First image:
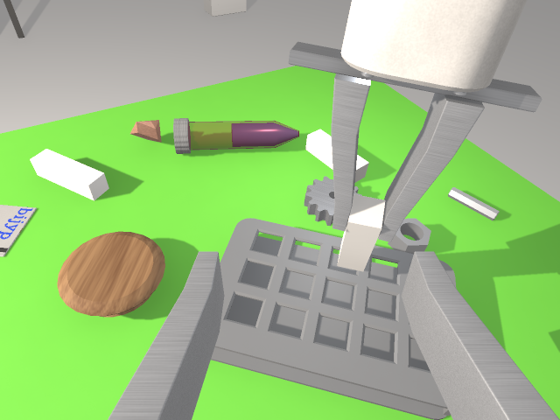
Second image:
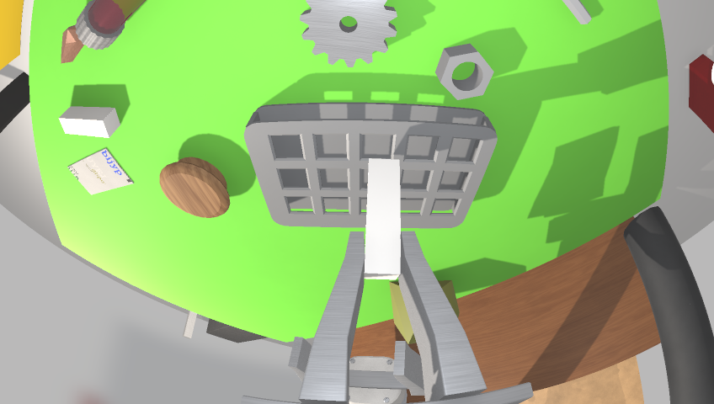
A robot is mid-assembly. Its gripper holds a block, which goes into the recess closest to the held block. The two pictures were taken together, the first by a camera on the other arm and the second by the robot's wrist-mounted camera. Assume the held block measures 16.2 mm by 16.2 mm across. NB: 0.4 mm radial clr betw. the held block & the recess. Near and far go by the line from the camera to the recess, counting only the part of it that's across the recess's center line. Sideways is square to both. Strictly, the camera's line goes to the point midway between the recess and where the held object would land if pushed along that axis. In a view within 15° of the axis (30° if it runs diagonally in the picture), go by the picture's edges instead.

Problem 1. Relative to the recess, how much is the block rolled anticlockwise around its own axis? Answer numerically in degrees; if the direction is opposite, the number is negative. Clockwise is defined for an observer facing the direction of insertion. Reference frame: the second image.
0
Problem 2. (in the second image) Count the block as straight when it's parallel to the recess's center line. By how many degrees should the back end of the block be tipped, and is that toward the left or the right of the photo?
3°, toward the right.
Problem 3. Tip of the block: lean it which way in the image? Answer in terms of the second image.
Left
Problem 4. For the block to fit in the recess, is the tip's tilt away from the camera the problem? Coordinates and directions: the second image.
No
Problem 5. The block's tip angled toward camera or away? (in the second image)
toward
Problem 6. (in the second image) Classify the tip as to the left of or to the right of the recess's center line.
Right
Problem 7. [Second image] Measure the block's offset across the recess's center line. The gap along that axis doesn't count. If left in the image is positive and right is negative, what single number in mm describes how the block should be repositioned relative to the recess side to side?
+2.7 mm
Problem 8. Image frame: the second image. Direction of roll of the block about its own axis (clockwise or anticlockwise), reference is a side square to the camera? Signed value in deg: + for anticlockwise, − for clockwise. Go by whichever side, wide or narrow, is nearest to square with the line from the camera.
-4
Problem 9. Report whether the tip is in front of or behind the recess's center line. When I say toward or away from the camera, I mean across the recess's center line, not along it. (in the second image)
Behind
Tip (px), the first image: (352, 257)
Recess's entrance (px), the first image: (344, 260)
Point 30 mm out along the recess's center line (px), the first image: (354, 229)
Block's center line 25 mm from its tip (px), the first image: (357, 240)
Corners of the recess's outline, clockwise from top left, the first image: (333, 247), (359, 253), (356, 273), (330, 267)
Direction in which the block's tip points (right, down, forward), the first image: [0.03, 0.48, 0.88]
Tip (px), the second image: (383, 166)
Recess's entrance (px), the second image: (377, 147)
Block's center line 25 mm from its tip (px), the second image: (382, 208)
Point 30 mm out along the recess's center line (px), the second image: (379, 186)
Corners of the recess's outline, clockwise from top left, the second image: (362, 135), (393, 136), (391, 159), (362, 159)
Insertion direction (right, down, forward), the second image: [0.02, -0.76, 0.65]
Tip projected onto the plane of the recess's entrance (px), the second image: (382, 154)
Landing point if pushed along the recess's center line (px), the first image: (348, 267)
